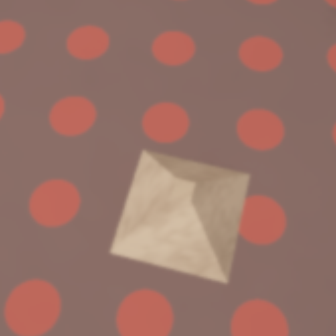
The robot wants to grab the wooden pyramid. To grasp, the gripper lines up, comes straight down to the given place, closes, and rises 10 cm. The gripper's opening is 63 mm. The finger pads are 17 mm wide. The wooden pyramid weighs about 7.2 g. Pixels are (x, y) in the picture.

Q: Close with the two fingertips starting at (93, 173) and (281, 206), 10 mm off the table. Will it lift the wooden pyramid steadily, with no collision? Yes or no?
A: No
